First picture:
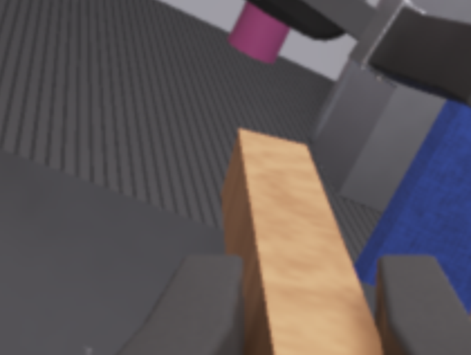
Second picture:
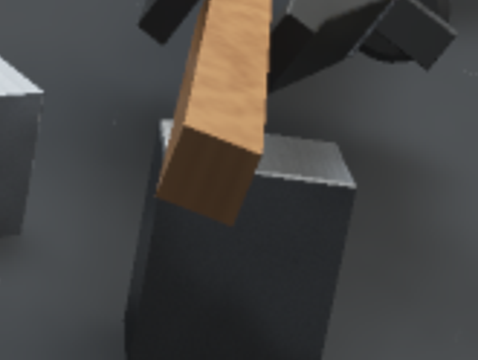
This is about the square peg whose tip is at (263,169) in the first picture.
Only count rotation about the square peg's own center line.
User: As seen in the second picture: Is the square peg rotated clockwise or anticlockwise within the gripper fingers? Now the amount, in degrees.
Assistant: 16° anticlockwise

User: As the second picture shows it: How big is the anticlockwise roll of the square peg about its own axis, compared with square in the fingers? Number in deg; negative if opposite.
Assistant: 16

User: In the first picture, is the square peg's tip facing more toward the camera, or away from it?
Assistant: away
